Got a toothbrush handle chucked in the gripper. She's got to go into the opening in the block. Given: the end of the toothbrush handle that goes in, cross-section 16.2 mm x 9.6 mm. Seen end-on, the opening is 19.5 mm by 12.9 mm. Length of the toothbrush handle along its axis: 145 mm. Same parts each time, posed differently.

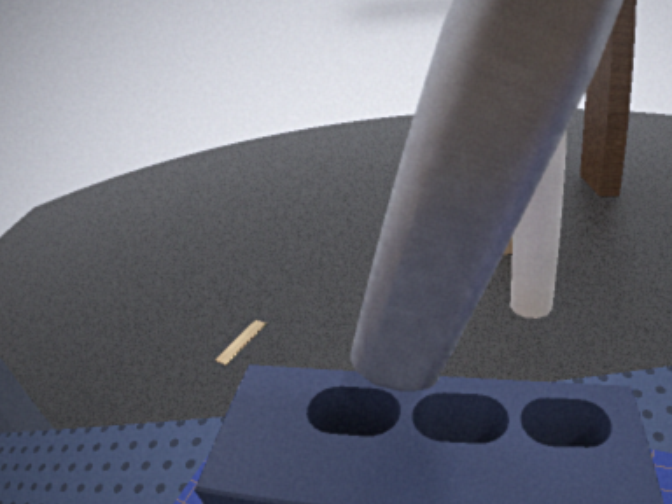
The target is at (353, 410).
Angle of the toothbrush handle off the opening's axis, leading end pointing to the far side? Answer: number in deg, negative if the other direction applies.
12
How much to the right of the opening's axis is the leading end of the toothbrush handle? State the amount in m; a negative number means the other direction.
0.0081
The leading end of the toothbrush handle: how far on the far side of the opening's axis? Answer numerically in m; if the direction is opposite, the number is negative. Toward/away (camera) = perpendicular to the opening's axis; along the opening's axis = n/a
-0.0026
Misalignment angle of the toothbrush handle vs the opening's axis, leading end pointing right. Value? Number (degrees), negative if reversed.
-13
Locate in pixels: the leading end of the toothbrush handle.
(391, 375)

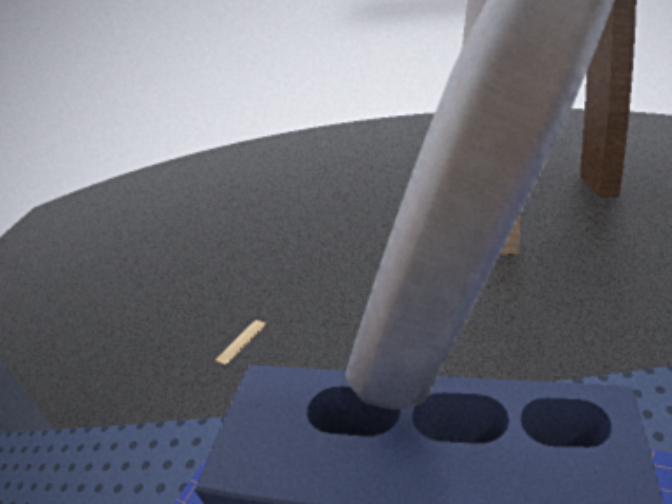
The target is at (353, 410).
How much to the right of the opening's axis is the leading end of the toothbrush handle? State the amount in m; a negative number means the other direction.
0.0061
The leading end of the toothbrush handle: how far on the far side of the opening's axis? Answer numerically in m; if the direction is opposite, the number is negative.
-0.0016
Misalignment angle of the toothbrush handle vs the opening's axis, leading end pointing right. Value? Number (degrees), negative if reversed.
-19
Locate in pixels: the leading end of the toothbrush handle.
(382, 395)

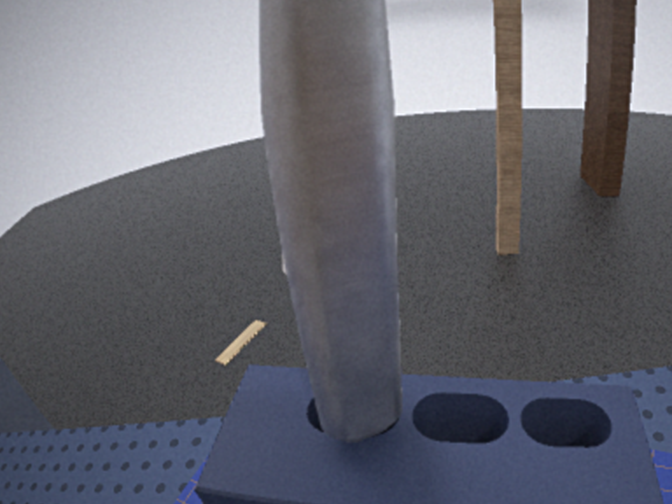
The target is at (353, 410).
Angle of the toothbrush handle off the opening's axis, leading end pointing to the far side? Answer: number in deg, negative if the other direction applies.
0
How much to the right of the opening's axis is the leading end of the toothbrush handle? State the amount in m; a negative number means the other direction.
0.0015
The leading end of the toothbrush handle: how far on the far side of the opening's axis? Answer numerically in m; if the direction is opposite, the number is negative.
-0.0050
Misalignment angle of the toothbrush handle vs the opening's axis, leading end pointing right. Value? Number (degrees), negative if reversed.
0
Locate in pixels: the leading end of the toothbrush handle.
(363, 426)

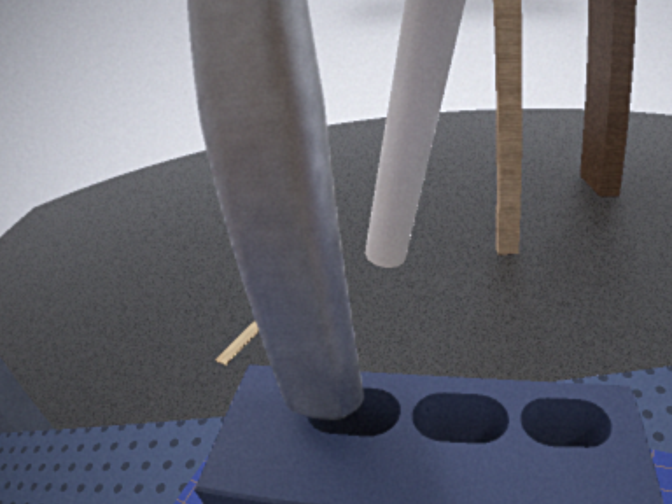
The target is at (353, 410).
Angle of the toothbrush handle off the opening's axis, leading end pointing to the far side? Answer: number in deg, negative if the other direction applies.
4
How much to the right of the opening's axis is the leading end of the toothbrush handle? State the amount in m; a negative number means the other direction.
-0.0052
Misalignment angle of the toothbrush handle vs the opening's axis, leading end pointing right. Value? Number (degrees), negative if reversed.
1
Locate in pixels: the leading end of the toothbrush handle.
(326, 407)

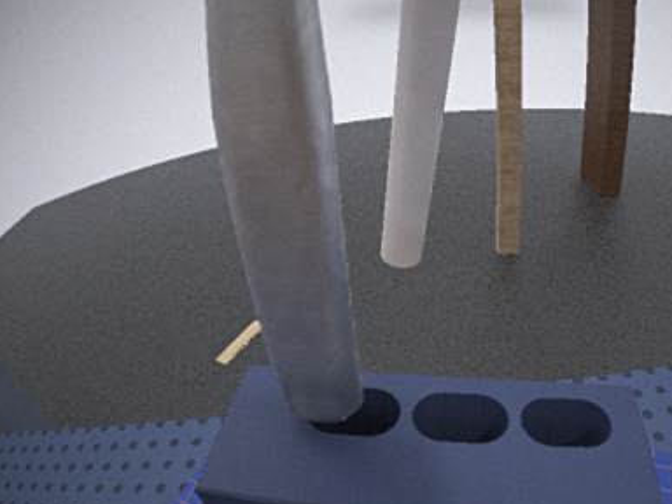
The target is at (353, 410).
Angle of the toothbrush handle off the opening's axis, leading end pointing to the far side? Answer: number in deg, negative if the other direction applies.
0
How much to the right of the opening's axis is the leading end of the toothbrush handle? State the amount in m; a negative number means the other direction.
-0.0054
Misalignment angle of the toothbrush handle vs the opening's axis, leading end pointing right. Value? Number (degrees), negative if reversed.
0
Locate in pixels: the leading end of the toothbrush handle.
(326, 411)

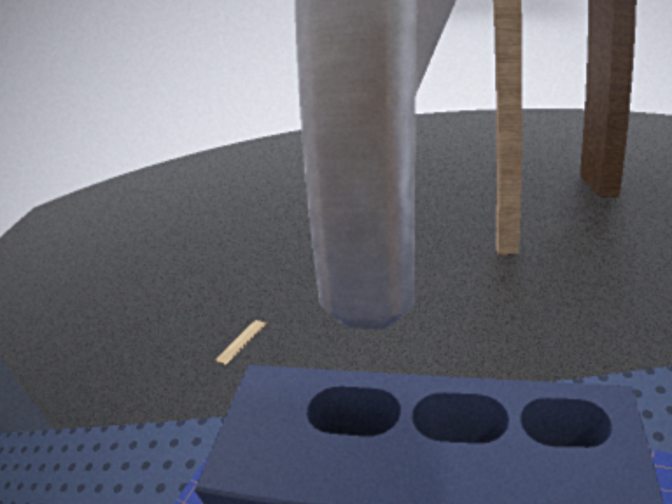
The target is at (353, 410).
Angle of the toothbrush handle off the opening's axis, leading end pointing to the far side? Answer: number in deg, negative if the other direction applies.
-4
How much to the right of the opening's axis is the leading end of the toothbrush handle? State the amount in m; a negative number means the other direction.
0.0050
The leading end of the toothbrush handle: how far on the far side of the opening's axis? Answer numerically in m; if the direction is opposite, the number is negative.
0.0014
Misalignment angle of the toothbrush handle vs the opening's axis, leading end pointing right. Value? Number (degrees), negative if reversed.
-1
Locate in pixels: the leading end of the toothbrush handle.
(368, 319)
